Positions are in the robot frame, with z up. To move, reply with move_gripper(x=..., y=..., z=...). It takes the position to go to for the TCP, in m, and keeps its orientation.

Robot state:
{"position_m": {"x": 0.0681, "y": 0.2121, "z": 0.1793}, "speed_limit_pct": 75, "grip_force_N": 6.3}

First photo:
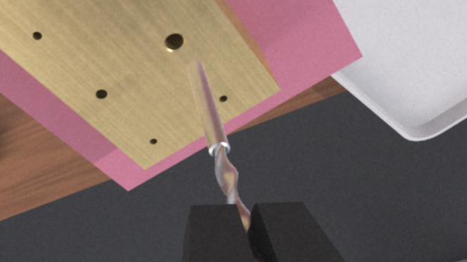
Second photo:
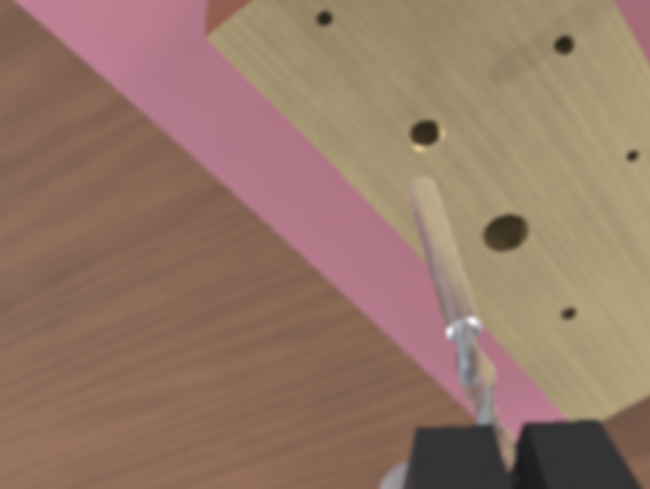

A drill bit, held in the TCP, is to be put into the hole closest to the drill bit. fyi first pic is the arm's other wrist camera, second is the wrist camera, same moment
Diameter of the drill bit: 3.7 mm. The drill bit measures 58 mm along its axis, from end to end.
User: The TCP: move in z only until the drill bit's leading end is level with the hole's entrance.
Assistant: move_gripper(x=0.0681, y=0.2121, z=0.1685)
